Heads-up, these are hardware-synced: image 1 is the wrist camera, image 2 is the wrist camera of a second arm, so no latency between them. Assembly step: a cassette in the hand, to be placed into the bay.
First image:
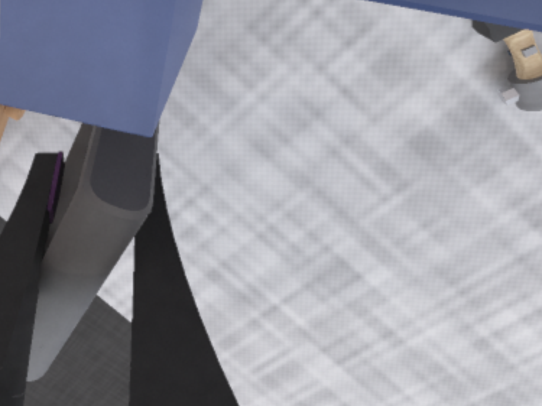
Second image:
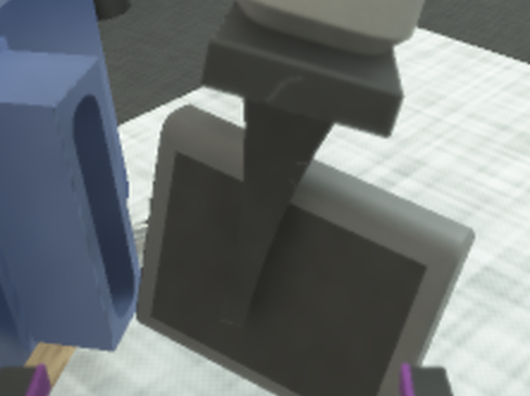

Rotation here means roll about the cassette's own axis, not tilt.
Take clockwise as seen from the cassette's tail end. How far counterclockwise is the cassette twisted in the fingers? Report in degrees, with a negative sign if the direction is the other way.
4
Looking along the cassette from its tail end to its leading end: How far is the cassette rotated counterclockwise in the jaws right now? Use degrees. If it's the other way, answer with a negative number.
4
